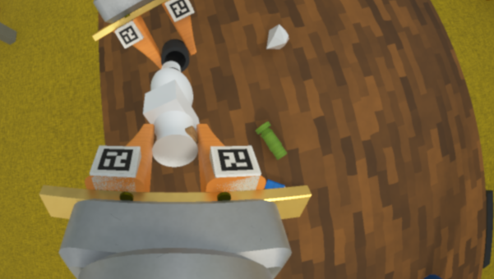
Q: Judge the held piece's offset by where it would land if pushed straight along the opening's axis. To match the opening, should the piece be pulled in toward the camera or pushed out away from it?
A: Pulled in
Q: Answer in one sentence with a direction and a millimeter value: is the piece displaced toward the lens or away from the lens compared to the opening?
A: It is displaced 2.8 mm away from the lens.
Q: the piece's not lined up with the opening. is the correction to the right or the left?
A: to the right
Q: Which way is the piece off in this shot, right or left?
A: It's off to the left.
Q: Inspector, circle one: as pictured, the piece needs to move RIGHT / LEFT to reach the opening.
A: Right
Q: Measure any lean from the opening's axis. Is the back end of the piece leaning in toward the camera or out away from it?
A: away
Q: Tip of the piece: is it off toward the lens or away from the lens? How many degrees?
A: Toward the lens, 2.8°
